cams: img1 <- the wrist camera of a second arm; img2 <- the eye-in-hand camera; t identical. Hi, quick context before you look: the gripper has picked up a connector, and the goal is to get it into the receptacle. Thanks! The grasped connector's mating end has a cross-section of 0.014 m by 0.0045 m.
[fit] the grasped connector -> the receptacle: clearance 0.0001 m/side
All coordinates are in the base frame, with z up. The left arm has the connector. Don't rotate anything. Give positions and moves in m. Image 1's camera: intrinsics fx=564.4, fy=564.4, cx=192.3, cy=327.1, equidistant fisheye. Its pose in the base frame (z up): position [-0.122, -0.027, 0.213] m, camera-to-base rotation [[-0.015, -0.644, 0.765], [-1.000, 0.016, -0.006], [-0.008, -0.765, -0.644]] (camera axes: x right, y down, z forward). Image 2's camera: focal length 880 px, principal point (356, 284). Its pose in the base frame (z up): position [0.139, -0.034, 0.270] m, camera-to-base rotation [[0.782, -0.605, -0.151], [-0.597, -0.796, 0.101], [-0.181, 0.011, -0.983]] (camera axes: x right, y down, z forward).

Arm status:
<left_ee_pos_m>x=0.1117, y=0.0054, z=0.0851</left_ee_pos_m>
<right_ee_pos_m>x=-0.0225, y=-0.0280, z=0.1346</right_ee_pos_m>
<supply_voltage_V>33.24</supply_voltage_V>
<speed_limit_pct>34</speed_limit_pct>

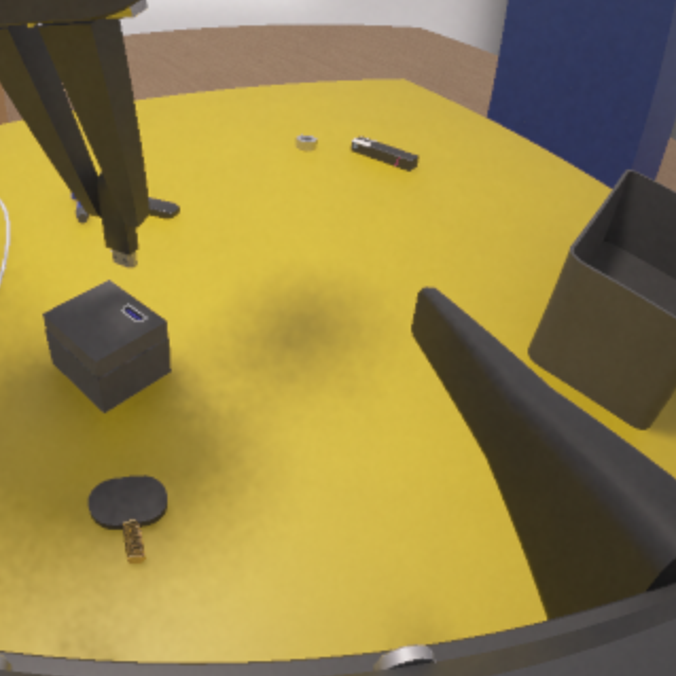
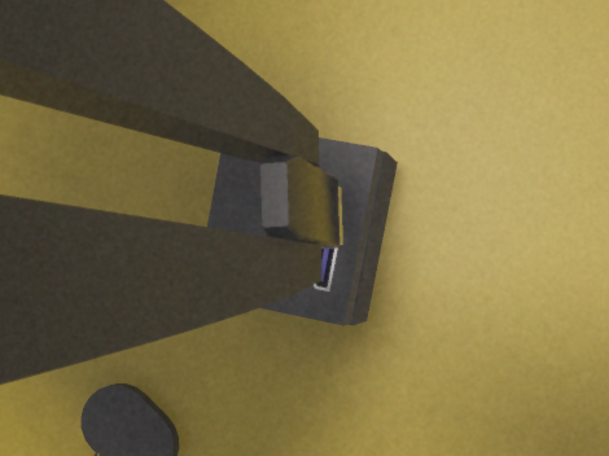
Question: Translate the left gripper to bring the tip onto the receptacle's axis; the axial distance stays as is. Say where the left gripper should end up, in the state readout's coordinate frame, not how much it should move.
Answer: x=0.0995, y=0.0015, z=0.0851
